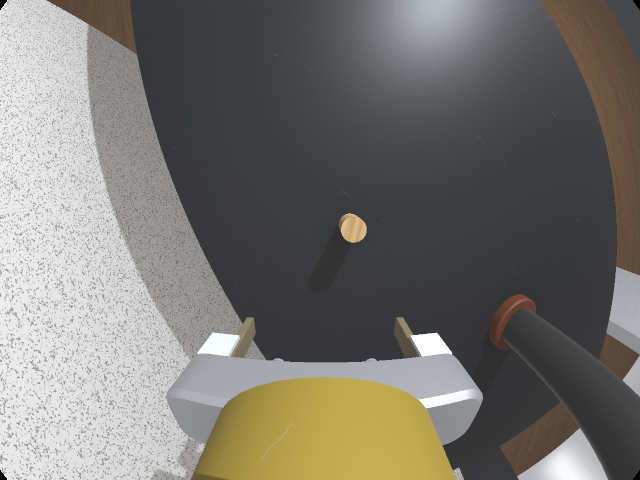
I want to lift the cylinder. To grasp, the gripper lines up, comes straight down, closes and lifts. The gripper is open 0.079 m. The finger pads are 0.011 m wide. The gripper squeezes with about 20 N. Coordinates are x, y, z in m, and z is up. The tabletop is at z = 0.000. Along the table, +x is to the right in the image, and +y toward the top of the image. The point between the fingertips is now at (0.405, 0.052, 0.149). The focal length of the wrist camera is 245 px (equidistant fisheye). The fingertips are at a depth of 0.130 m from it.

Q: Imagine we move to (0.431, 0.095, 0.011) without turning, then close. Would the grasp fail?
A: No
